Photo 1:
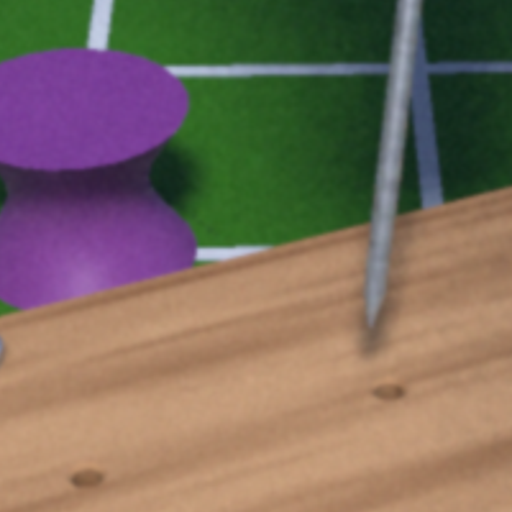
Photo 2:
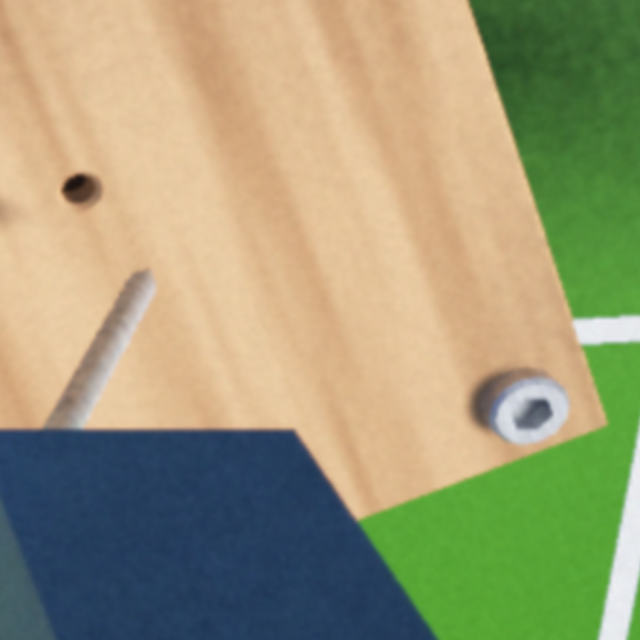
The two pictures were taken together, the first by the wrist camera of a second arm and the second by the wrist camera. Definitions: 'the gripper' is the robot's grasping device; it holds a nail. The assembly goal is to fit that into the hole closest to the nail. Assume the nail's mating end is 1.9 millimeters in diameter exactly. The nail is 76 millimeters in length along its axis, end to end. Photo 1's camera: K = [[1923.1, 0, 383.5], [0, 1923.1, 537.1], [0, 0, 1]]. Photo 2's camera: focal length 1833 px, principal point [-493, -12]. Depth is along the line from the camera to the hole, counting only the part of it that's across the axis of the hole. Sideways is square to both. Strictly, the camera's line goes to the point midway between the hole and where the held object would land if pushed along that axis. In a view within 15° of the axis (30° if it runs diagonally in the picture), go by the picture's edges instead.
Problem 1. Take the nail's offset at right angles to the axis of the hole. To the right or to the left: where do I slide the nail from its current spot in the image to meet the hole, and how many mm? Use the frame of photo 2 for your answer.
To the left, 1 mm
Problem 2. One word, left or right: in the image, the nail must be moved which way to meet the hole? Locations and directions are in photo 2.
left
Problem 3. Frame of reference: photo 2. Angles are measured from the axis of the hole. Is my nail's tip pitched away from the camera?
Yes.
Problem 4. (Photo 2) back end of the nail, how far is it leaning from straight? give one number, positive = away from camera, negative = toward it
-23°
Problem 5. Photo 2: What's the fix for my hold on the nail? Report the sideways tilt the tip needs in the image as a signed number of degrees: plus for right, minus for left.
-20°
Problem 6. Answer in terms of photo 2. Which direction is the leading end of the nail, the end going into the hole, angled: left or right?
right
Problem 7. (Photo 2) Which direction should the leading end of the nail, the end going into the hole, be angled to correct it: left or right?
left
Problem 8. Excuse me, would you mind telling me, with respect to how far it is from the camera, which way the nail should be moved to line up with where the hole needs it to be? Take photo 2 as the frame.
Nearer the camera
